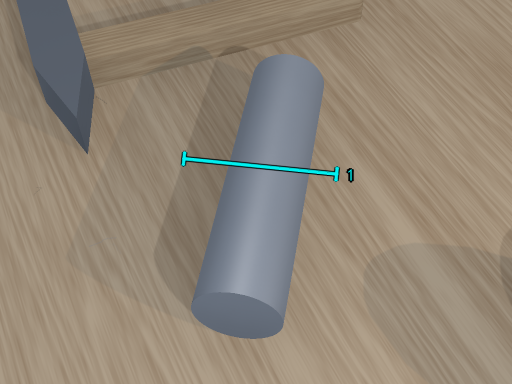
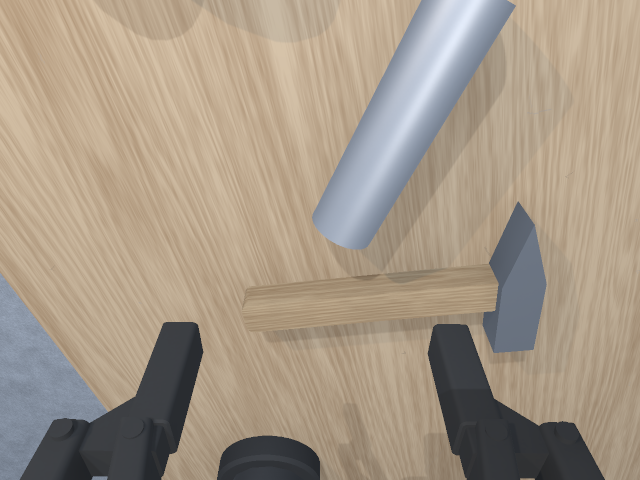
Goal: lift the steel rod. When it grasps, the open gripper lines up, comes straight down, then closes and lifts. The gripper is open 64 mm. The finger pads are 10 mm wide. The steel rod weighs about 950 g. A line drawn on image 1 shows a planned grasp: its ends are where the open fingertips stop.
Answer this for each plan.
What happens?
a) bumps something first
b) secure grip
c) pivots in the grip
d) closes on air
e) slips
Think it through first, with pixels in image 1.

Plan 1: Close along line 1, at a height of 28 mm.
Open fingertips: (183, 158) and (336, 174)
Way in: clear.
The fingers overlap it by 7 mm from their tips.
They meet a corner or a slope.
That's too steep for friction to hold.
Answer: e
